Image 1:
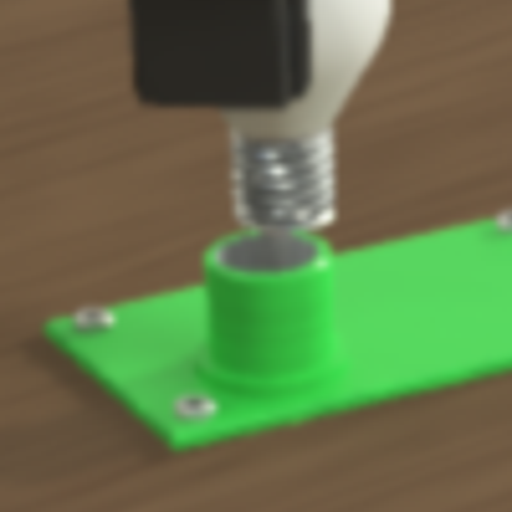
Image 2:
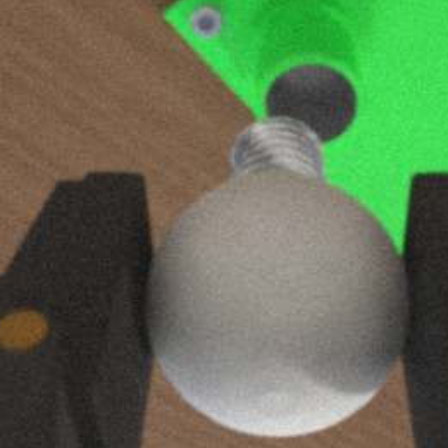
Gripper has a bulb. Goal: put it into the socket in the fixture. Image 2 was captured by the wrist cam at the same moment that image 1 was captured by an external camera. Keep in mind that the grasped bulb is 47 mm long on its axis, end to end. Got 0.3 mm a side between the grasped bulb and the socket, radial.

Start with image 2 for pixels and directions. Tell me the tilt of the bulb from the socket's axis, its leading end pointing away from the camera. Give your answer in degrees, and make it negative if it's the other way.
0
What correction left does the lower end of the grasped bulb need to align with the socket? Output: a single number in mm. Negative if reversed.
-5.3
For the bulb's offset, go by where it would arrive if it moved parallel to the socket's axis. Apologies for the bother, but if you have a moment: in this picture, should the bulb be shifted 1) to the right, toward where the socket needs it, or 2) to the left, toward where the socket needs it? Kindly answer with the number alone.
1
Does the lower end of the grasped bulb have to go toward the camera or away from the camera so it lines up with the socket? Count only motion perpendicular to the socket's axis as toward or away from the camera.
Toward
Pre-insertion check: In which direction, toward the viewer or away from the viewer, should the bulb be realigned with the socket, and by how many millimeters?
Toward the viewer, 3.7 mm
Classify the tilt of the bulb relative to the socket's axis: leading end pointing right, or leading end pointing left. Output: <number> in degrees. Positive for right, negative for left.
0
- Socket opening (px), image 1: [267, 253]
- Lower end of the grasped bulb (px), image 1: [284, 216]
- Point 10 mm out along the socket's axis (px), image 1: [264, 186]
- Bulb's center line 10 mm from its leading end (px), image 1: [281, 147]
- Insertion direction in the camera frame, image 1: [0.07, 0.89, 0.45]
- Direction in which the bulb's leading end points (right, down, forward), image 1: [0.07, 0.89, 0.45]
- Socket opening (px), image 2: [311, 105]
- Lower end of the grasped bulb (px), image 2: [277, 154]
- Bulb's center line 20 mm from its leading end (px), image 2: [277, 240]
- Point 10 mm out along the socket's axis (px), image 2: [313, 139]
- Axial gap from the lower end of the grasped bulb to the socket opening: 7.9 mm
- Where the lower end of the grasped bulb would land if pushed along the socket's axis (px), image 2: [277, 127]
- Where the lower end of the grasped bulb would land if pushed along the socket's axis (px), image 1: [286, 269]
